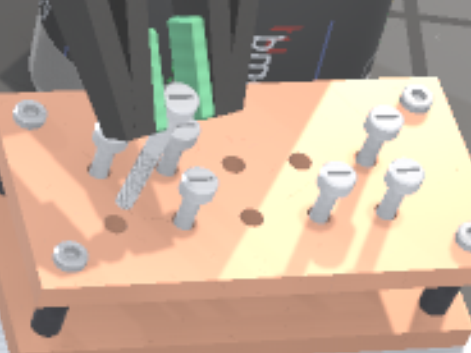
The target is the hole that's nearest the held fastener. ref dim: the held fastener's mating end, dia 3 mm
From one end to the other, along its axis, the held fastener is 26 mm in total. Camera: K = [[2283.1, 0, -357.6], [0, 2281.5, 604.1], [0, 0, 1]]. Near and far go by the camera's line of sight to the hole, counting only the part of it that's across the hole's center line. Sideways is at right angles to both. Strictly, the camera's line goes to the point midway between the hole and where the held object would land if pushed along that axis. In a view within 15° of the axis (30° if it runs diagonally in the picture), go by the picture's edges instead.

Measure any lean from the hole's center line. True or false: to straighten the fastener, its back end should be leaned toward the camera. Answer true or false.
false
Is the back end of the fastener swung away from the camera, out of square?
No
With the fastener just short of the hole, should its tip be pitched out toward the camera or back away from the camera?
Out toward the camera
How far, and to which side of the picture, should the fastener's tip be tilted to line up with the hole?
5° to the right
